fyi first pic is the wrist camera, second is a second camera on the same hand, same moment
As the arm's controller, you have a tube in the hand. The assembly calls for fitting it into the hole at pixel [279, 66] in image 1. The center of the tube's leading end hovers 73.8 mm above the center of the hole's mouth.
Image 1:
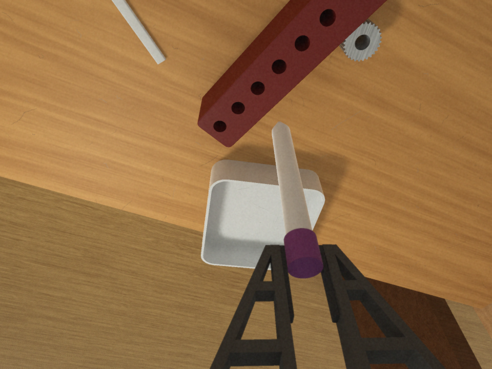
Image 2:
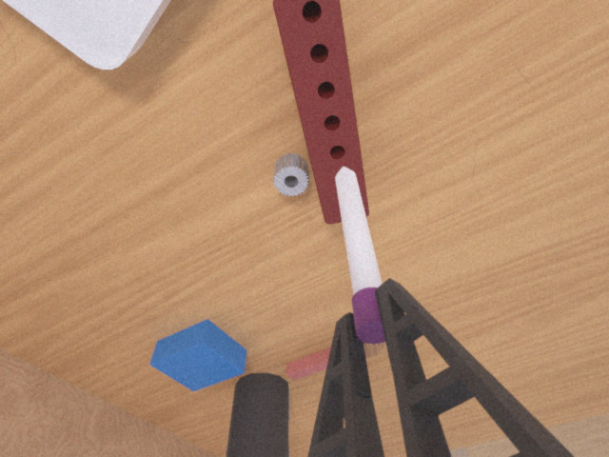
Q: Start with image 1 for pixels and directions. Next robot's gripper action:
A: Shift the tube 7.7 mm right and 2.9 mm towards the camera. Then slide it straight in.
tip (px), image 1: [279, 123]
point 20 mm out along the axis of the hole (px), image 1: [281, 77]
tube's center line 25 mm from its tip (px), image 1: [283, 148]
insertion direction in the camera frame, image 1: [-0.02, -0.64, 0.77]
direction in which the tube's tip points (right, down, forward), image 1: [-0.01, -0.64, 0.77]
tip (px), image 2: [343, 168]
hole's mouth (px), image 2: [332, 123]
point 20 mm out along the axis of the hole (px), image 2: [334, 136]
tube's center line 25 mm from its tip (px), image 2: [349, 196]
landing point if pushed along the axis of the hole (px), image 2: [332, 111]
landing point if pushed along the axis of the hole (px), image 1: [269, 73]
